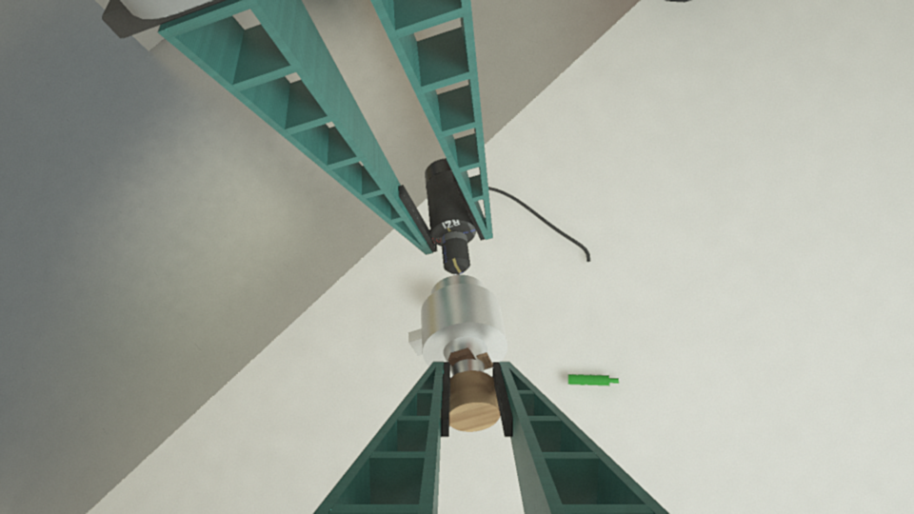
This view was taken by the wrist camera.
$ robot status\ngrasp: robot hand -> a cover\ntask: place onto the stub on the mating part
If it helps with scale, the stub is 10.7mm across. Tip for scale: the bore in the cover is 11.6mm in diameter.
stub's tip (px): (457, 270)
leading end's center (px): (458, 294)
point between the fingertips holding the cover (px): (471, 368)
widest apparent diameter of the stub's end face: 18 px
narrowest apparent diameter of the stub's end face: 9 px
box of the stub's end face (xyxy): [448, 265, 466, 274]
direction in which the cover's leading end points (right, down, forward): [-0.09, -0.66, 0.75]
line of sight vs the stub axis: 57.6 degrees
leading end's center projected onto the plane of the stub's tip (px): (455, 267)
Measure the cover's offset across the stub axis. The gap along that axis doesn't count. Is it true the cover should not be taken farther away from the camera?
No
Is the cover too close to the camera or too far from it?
Too close
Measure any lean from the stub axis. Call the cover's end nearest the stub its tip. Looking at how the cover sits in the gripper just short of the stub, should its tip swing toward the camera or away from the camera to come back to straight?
Its tip should swing 14.7° toward the camera.
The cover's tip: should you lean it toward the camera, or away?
toward
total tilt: 14.7 degrees
